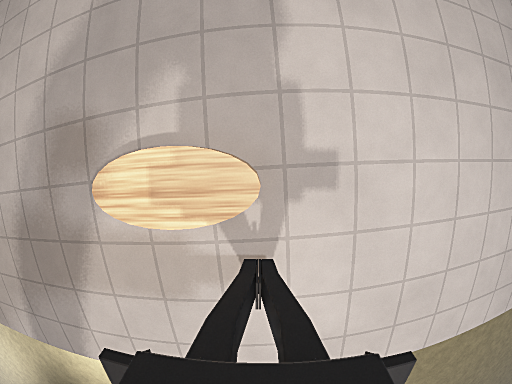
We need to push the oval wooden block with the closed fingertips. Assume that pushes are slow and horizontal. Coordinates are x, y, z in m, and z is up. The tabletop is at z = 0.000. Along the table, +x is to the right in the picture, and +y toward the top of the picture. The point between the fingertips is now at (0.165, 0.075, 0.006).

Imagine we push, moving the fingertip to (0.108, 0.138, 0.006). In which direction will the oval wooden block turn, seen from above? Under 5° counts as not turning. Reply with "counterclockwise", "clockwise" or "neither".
counterclockwise
